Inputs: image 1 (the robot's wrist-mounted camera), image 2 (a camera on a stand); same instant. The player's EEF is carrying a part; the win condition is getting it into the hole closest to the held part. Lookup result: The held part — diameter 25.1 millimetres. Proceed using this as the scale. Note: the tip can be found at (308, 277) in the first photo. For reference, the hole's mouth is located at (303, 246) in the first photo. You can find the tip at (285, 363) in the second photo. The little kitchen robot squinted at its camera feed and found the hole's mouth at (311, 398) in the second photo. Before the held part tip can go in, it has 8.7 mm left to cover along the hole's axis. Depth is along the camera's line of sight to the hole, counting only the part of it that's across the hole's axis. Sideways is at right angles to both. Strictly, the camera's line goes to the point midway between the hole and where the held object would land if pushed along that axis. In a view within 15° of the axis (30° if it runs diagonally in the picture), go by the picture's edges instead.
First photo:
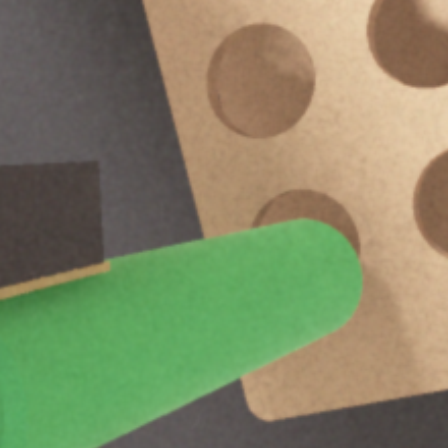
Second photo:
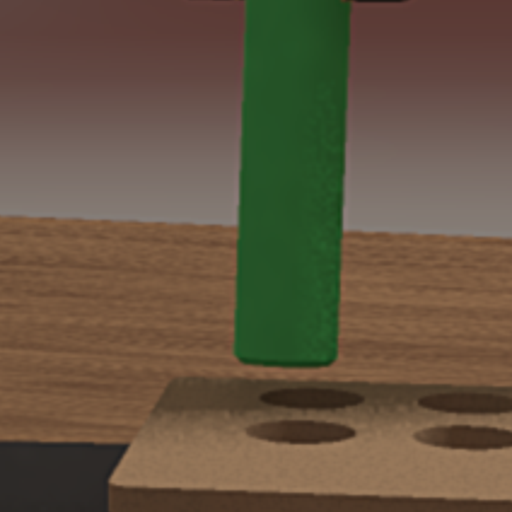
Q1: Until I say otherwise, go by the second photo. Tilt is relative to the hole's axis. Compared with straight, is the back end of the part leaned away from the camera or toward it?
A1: Away from the camera

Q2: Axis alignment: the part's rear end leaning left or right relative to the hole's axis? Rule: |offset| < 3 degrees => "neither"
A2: neither

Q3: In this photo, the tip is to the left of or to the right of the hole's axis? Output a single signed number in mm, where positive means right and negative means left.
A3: -6.5

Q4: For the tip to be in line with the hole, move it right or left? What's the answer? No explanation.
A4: Right

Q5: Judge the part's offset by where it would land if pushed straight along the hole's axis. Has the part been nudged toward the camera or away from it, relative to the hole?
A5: Toward it

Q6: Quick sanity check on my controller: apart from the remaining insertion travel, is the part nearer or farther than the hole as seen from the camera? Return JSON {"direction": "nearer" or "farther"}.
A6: {"direction": "nearer"}

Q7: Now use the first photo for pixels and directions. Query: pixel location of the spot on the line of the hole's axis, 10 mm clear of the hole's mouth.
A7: (289, 251)

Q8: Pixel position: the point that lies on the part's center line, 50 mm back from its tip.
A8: (197, 315)

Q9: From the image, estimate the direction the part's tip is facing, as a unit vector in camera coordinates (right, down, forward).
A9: [0.49, -0.08, 0.87]

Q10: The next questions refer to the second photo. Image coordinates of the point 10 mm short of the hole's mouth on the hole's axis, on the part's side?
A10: (312, 357)

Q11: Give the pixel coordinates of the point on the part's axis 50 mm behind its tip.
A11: (292, 155)

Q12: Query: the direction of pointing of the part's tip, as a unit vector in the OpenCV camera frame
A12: [-0.03, 1.00, 0.06]

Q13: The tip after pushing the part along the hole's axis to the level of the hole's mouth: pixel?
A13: (284, 399)

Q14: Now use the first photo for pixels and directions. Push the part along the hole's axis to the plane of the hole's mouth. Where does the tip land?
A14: (319, 272)

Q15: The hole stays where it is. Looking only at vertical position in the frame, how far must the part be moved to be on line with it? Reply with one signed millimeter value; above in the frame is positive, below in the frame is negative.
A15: +6.6 mm

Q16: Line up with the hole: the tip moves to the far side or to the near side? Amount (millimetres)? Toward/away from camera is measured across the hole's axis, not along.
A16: Far side, 1.3 mm

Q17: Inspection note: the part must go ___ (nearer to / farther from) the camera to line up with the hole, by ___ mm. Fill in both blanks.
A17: Farther from, 1.3 mm
